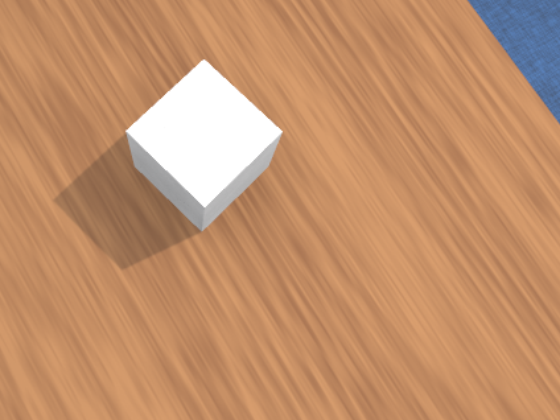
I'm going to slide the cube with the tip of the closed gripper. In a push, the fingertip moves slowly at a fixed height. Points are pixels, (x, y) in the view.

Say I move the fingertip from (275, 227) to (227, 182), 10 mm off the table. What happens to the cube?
It slides along with almost no turn.
